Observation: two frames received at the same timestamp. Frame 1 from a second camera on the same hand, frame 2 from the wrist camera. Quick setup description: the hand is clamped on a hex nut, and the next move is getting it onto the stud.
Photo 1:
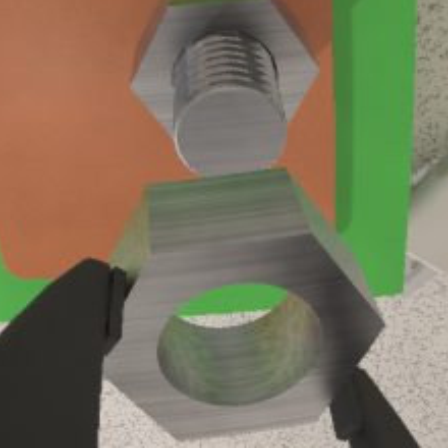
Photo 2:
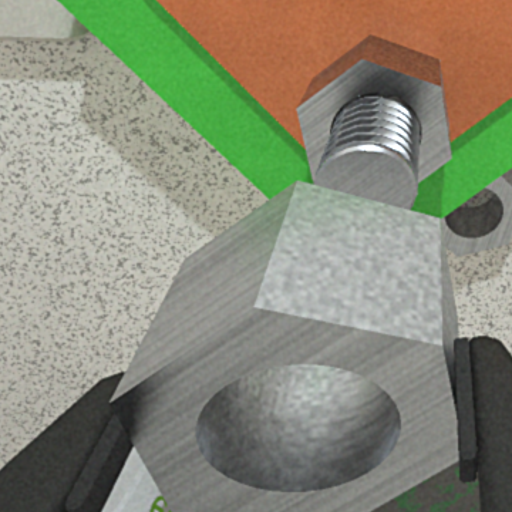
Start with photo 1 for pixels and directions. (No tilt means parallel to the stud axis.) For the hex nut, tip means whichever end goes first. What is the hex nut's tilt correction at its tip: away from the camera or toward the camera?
The tip needs 5° toward the camera.
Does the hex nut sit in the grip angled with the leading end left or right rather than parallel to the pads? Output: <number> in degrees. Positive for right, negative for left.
0
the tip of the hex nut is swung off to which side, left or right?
left
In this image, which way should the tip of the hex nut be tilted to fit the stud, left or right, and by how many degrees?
Right, 4 degrees
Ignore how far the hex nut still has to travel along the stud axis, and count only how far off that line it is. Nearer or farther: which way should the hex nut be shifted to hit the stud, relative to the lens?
Nearer
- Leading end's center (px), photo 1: (225, 272)
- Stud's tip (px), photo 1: (230, 137)
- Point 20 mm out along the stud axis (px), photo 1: (236, 194)
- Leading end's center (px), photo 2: (330, 288)
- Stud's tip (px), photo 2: (365, 192)
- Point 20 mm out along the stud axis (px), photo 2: (352, 257)
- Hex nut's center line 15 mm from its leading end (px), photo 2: (310, 386)
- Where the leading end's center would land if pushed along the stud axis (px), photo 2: (358, 167)
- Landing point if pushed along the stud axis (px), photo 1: (218, 162)
